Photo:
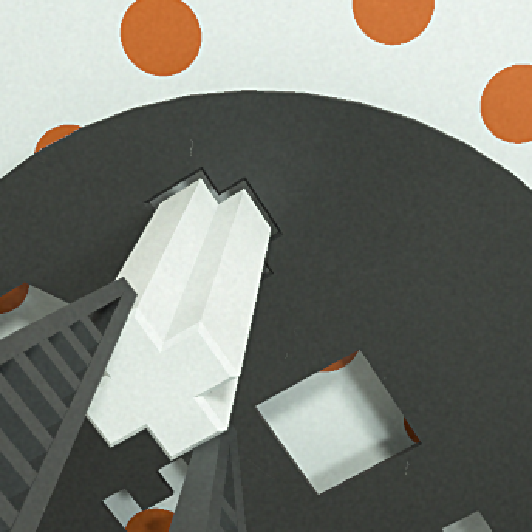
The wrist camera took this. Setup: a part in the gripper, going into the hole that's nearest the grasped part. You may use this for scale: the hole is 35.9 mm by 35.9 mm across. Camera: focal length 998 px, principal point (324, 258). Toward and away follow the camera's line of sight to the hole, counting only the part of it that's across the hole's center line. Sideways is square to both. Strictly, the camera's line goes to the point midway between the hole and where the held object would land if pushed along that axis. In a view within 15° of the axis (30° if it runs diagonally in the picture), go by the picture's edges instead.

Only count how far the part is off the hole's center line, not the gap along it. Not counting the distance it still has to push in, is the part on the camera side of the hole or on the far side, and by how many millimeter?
On the camera side, 1.8 mm.
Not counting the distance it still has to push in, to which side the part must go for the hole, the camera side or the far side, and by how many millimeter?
To the far side, 1.8 mm.
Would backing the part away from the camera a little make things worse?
No
